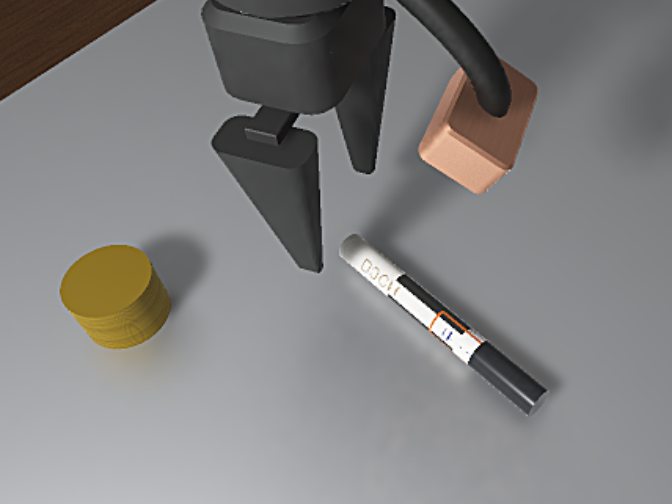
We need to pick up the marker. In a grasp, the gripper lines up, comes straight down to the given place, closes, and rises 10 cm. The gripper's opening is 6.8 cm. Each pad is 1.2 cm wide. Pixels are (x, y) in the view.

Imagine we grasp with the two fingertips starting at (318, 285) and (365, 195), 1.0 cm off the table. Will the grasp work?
No.
